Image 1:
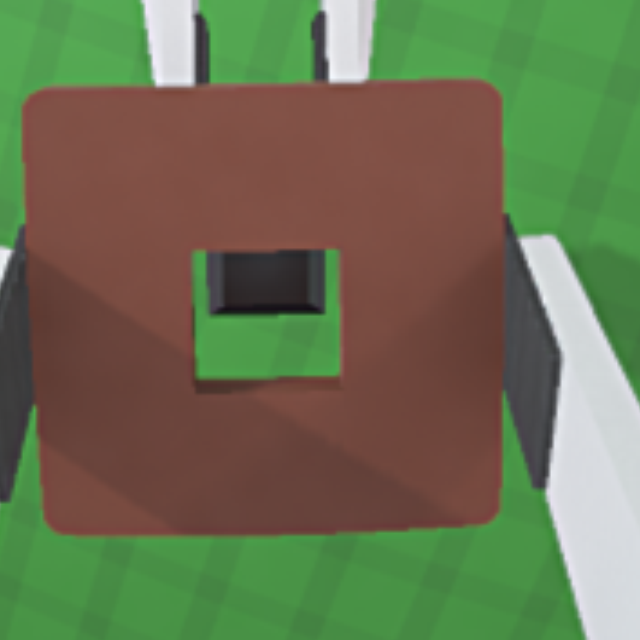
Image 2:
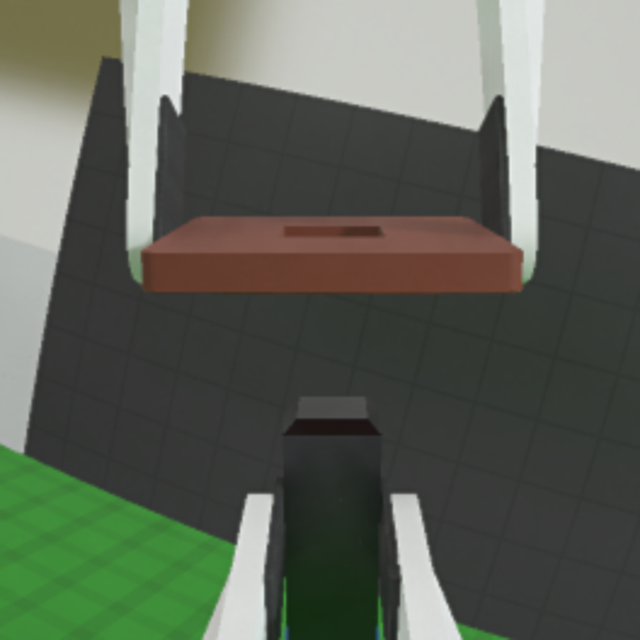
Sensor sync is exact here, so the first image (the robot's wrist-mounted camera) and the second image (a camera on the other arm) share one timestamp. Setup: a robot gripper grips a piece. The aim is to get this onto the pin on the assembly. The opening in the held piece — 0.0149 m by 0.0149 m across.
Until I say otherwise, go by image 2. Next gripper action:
It's lined up and straight, so guide it straight on.
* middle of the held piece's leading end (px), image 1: x=266, y=309
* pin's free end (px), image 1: x=265, y=262
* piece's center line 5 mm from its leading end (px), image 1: x=267, y=322
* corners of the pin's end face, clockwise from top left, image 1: x=220, y=221, x=308, y=219, x=309, y=303, x=223, y=305
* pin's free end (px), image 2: x=332, y=407
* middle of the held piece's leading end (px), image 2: x=332, y=265
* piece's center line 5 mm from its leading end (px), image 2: x=332, y=231
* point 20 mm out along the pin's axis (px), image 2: x=332, y=278
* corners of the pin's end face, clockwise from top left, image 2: x=299, y=397, x=364, y=397, x=367, y=417, x=296, y=417
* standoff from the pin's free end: 2.2 cm
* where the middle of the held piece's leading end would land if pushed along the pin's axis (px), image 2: x=332, y=407
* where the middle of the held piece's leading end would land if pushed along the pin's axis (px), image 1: x=265, y=262
